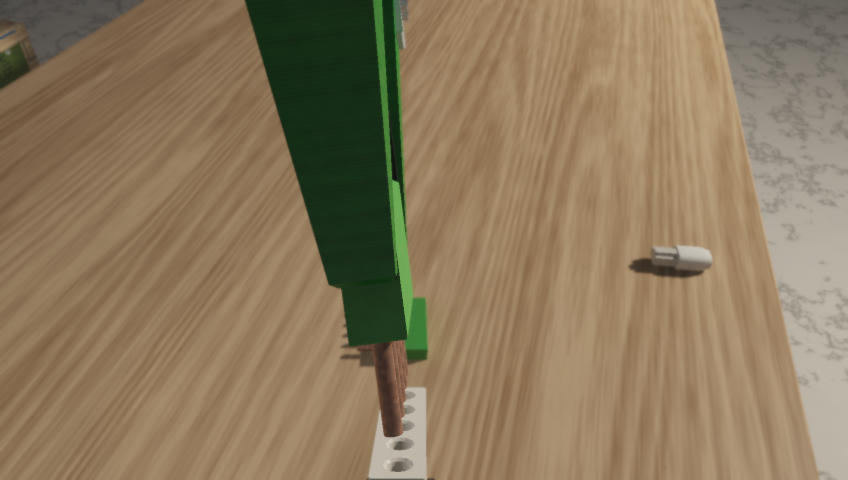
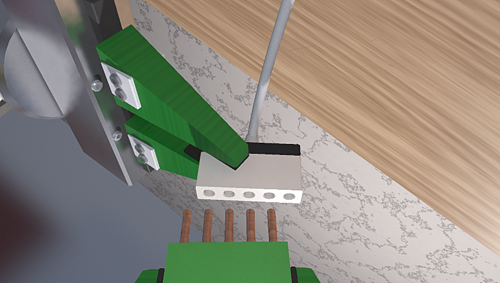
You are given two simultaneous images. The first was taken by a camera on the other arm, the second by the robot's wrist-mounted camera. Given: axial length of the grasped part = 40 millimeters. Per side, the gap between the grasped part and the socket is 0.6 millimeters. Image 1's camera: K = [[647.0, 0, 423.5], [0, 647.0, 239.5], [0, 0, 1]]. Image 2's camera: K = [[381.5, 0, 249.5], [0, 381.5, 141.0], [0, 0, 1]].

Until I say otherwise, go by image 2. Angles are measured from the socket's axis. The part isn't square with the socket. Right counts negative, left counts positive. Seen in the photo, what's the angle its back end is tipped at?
-3°
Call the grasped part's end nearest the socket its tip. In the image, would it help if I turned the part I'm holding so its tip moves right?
Yes
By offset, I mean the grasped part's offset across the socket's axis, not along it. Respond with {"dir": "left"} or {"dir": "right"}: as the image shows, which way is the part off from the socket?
{"dir": "left"}
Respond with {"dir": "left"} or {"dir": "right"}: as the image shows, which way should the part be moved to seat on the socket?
{"dir": "right"}
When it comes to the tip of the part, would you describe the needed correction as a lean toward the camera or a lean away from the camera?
Toward
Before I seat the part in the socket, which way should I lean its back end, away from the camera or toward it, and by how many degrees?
Away from the camera, by 7 degrees.
